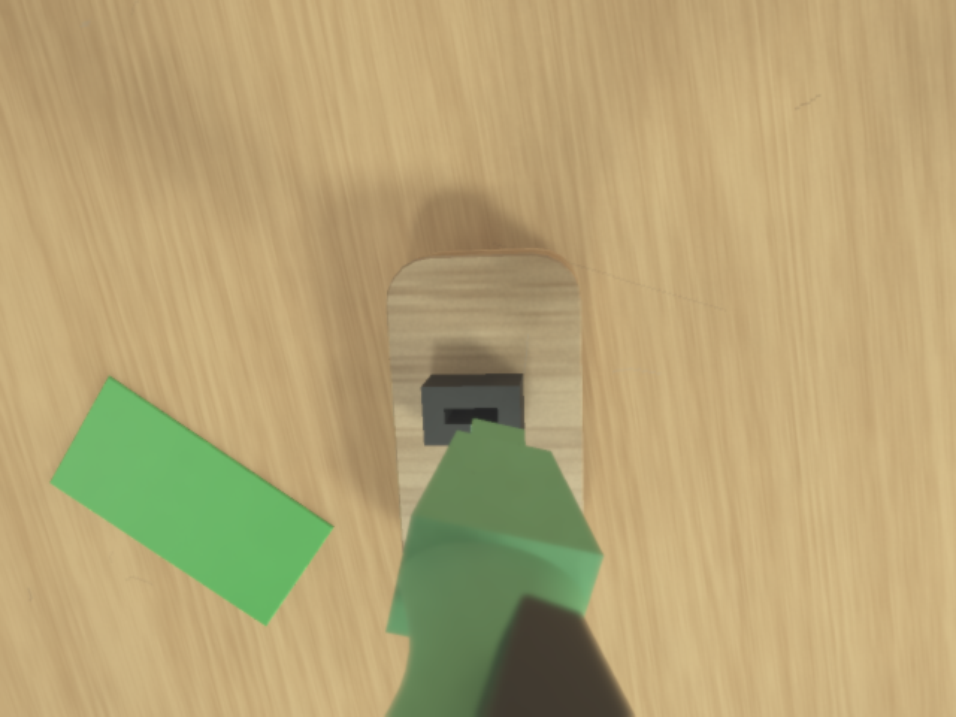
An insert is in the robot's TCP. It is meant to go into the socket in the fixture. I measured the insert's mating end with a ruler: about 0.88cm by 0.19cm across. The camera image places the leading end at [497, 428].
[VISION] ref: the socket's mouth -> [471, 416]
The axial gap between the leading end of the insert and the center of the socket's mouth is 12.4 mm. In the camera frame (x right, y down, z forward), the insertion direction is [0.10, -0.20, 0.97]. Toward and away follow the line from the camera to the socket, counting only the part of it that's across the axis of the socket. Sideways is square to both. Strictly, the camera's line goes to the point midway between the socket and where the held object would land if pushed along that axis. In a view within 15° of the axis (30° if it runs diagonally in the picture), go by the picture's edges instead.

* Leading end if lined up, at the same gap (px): [461, 436]
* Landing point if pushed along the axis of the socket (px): [504, 408]
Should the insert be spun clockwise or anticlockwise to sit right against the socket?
anticlockwise
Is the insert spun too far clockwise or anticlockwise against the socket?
clockwise
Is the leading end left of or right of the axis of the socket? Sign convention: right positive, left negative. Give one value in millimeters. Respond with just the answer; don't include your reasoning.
5.2
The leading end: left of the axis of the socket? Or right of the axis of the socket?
Right
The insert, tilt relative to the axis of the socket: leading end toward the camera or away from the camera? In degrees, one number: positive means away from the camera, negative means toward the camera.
-4
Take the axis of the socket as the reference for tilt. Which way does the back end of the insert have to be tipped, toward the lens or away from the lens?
Toward the lens
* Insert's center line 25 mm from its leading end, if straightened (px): [479, 484]
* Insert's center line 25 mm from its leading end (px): [495, 503]
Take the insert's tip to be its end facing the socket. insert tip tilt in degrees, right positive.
-7
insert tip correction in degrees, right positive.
7
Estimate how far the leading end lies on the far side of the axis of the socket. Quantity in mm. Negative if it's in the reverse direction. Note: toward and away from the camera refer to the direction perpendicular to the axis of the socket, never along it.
-3.7
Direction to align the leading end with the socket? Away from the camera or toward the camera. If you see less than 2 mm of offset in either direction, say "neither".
Away
